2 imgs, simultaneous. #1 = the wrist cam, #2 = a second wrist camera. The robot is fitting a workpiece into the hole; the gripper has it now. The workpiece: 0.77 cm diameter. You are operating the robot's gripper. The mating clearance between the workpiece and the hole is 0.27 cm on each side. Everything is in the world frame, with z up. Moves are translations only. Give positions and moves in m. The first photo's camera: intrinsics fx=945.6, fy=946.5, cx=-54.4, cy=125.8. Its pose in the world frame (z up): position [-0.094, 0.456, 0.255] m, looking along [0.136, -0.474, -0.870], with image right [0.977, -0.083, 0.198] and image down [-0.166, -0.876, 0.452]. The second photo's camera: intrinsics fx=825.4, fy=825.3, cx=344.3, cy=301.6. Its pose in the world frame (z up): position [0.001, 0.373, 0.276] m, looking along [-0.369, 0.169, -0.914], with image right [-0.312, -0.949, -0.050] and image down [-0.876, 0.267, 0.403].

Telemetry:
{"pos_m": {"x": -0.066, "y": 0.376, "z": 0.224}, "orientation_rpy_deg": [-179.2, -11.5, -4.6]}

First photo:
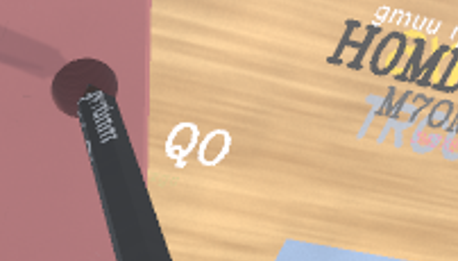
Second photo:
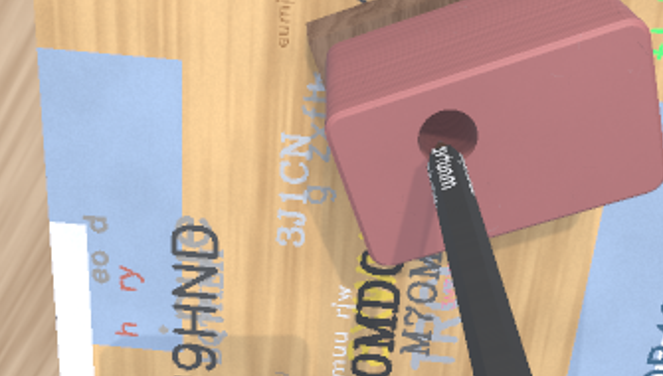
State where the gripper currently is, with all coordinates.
{"x": -0.066, "y": 0.376, "z": 0.224}

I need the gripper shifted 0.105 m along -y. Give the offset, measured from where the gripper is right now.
{"x": 0.000, "y": -0.105, "z": 0.000}

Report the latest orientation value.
[-179.2, -11.5, -4.6]

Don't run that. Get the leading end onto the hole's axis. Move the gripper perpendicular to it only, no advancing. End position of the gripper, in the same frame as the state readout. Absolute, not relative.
{"x": -0.067, "y": 0.374, "z": 0.224}
